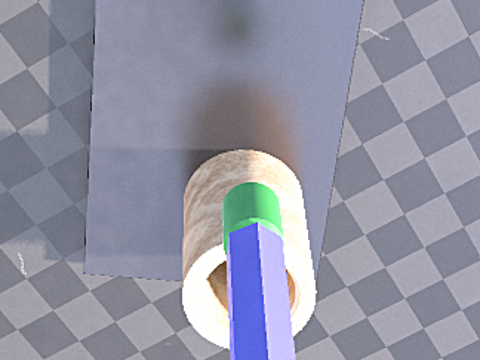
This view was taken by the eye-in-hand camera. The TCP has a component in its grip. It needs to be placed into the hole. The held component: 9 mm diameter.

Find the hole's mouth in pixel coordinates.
(249, 296)
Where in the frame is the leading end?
(250, 204)
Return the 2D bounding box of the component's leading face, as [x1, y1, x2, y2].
[228, 184, 273, 224]
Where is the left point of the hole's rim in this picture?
(202, 299)
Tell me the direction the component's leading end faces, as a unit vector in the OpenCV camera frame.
[-0.08, -0.58, 0.81]
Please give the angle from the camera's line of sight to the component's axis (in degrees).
29°
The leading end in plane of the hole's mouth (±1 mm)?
no
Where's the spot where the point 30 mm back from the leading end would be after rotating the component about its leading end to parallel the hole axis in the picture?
(258, 311)
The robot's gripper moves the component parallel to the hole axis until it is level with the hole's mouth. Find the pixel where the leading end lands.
(250, 194)
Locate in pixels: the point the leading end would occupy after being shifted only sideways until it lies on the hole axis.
(250, 307)
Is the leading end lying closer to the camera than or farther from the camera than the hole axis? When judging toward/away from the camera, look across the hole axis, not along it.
closer
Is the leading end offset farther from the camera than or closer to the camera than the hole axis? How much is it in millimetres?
closer, 19.1 mm
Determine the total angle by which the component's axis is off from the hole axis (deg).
0°
